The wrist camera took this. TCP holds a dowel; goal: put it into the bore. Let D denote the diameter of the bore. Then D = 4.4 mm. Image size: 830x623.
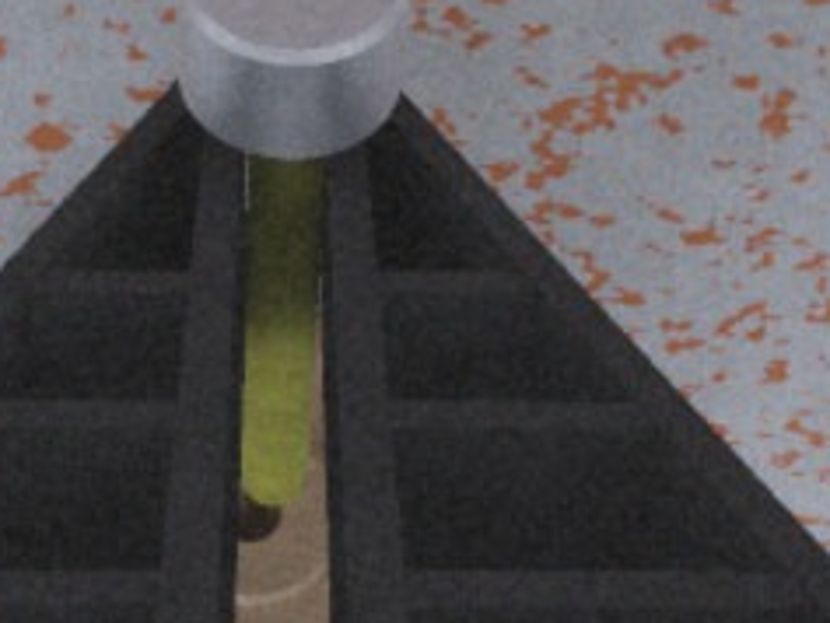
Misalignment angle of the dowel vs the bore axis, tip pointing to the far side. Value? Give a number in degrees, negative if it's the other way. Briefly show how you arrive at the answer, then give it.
If it were straight, the dowel would be seen about 29° from end-on
It's seen about 30° from end-on
Its tail end leans 30 - 29 = 1° to the far side, so its tip points to the near side
Final answer: -1
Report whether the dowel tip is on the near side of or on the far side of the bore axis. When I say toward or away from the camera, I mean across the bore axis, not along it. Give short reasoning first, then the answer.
Tip at [274, 475], bore at [249, 510]
Gap along the axis ≈ 6.0 mm
Pushed straight in, it lands at [271, 521]
Its miss has a component of 9.2 px to the near side
Scale that way ≈ 14.08 px/mm
Offset = 9.2 / 14.08 = 0.7 mm
Final answer: near side
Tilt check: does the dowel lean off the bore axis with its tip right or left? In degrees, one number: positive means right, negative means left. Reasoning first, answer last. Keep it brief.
Tip at [274, 475]
30 mm back along its center line: [285, 182]
If it were straight, that would be at [295, 189]
The difference has a component of 9.6 px left
At about 18.69 px/mm, that's 9.6 / 18.69 = 0.5 mm
Its tail end leans asin(0.5 / 30) = 1° that way, so its tip points right
Final answer: 1
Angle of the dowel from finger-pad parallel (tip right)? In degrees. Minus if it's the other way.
-1
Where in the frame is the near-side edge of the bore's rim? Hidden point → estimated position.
[247, 542]
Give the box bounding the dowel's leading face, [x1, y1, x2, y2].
[241, 445, 307, 505]
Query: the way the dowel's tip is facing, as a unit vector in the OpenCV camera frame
[-0.02, 0.73, 0.69]
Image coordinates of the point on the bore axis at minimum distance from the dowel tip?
[251, 464]
